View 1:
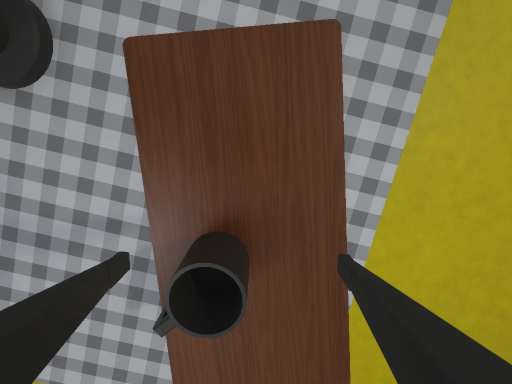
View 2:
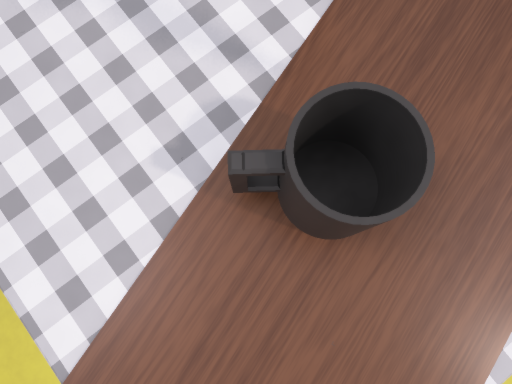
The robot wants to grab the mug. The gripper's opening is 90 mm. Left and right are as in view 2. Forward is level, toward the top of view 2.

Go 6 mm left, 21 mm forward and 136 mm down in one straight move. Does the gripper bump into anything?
No
